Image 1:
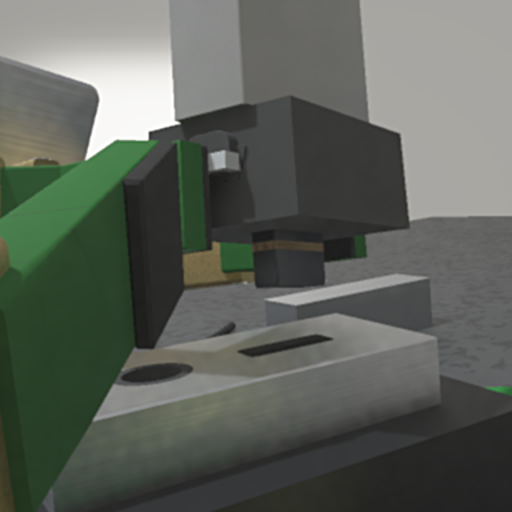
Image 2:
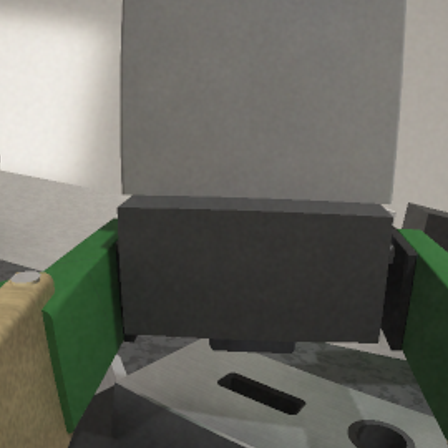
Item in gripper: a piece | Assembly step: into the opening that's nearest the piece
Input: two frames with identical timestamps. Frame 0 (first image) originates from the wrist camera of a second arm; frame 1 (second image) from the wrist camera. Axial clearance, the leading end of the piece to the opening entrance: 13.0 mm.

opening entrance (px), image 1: (286,345)
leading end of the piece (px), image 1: (291,286)
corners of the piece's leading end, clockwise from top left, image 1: (255,288), (278,286), (325,285), (303,287)
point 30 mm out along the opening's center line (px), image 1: (277,218)
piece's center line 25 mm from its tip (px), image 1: (285,184)
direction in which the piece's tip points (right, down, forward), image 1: [0.08, 0.99, -0.13]
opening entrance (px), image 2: (261,392)
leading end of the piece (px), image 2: (252,345)
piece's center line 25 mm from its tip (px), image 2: (255,246)
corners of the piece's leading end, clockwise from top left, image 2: (214,336), (291,339), (293,353), (211,350)
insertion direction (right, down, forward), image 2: [-0.21, 0.95, 0.23]
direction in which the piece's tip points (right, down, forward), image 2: [-0.04, 0.94, 0.35]
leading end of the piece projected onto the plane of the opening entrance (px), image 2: (242,390)
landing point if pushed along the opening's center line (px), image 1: (295,340)
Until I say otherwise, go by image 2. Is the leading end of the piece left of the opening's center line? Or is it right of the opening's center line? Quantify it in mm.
4.7 mm left
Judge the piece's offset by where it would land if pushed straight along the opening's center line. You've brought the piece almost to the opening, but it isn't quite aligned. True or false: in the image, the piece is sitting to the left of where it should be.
True
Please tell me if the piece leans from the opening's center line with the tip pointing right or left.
right
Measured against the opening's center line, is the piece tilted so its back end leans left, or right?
left
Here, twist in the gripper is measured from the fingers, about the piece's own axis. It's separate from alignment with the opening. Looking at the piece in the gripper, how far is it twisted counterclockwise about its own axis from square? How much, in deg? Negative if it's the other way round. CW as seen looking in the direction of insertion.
0
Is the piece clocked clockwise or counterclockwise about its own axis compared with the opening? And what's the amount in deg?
26 degrees counterclockwise
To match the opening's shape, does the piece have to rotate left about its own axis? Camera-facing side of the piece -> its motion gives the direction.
yes
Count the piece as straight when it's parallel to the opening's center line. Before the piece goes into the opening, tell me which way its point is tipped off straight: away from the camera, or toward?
Away
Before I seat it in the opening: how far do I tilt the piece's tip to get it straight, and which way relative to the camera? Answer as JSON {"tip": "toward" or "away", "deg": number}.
{"tip": "toward", "deg": 7}
